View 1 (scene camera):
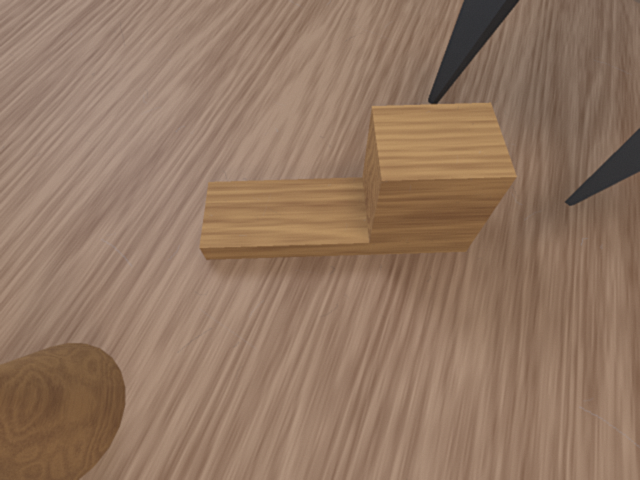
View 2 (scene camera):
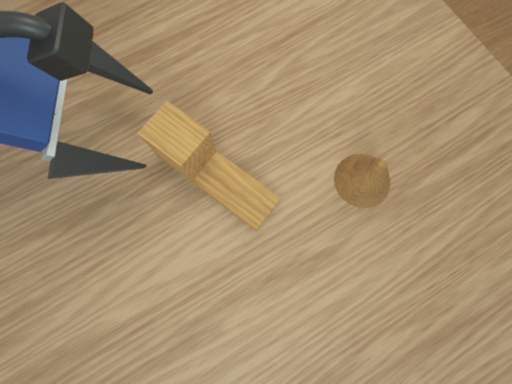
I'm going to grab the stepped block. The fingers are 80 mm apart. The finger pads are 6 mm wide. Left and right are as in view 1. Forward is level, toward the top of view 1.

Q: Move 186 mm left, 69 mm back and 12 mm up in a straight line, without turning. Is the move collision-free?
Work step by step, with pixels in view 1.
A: Path of the gripper's tip: [493, 150] to [56, 268]
Height above the table: 49 mm to 61 mm
Nothing is in the way.
Answer: Yes
